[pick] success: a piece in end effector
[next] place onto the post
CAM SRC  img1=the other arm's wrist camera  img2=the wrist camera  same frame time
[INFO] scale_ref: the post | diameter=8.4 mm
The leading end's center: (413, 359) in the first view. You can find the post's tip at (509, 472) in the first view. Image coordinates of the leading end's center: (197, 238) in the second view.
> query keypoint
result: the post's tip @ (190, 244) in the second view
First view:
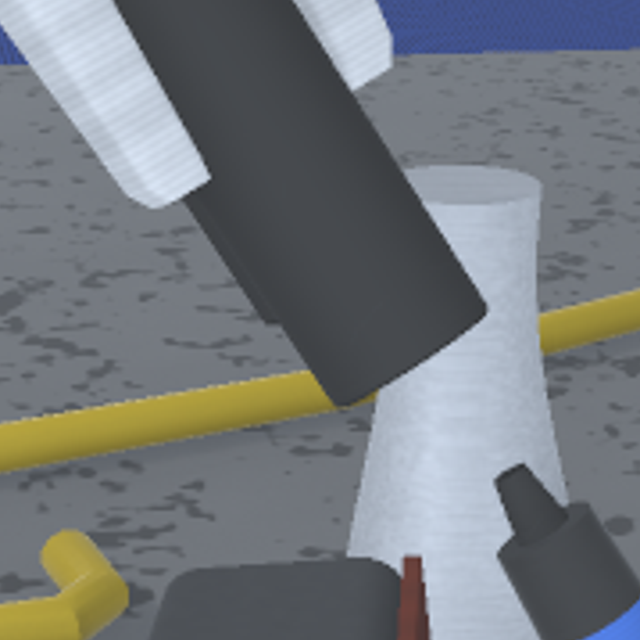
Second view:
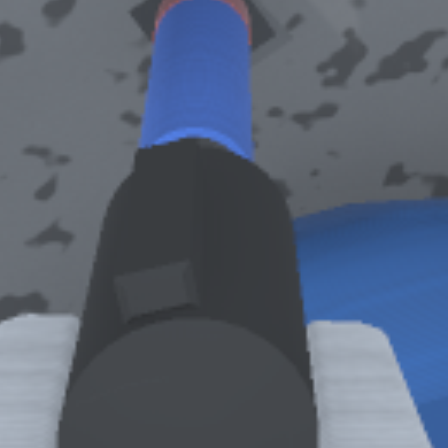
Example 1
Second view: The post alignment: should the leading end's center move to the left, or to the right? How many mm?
0 mm
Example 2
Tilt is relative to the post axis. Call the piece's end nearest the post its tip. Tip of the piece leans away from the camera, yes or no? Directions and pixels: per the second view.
Yes
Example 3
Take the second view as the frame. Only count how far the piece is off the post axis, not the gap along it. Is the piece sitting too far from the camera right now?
No
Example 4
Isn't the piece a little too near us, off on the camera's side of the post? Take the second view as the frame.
Yes
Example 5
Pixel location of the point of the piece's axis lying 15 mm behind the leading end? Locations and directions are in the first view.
(292, 174)
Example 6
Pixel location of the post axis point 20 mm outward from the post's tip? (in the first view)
(359, 220)
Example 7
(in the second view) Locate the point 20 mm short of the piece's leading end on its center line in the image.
(193, 342)
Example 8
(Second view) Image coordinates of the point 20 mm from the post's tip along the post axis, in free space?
(184, 364)
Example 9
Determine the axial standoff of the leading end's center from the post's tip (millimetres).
10 mm
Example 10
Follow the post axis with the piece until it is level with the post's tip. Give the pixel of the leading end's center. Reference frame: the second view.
(200, 189)
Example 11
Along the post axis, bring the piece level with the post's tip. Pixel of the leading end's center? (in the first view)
(482, 474)
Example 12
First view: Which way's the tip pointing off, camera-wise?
Toward the camera.
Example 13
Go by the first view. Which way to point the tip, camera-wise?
Away from the camera.
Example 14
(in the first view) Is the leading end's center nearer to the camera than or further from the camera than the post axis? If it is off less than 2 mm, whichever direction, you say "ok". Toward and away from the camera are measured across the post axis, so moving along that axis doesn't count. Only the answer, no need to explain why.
Further
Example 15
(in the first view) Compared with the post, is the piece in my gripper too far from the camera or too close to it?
It's too far from the camera.
